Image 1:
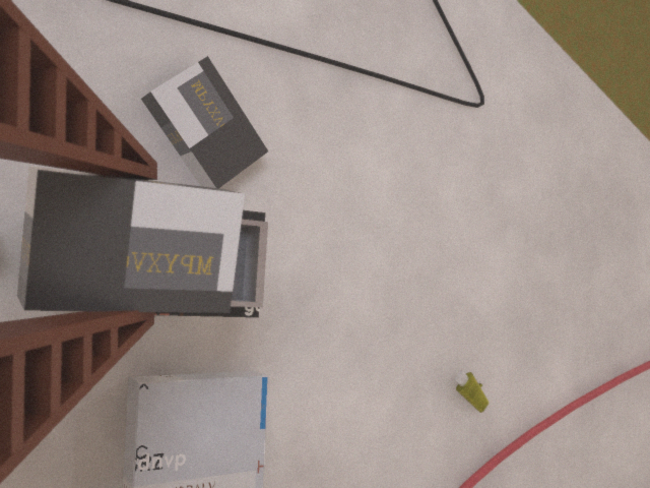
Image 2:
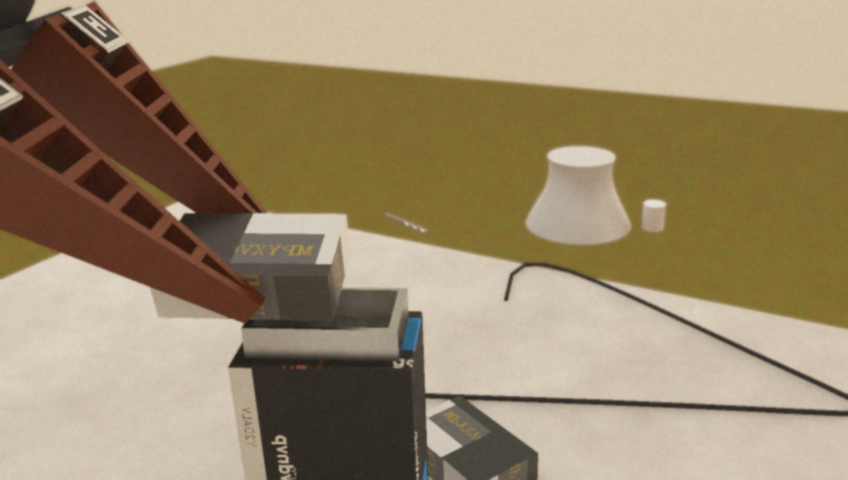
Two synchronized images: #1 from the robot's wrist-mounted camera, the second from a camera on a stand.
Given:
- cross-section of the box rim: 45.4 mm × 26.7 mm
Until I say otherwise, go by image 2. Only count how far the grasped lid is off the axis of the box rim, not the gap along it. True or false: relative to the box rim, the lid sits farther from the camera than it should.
True
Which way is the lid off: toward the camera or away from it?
Away from the camera, 10 mm.
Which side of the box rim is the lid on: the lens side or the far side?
the far side
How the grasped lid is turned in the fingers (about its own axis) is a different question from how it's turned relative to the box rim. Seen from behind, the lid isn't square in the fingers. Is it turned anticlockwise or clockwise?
clockwise
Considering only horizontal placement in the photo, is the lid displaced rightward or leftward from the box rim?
It's displaced leftward.
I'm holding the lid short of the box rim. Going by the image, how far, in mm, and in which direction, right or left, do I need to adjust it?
20 mm, right
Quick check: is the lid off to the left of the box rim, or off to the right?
It's off to the left.
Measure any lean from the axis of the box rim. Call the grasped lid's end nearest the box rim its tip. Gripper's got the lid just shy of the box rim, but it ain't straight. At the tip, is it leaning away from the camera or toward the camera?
Away
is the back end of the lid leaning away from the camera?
no
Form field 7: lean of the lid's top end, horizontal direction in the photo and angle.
Left, 2°
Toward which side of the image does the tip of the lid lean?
Right
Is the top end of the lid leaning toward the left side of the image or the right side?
Left side
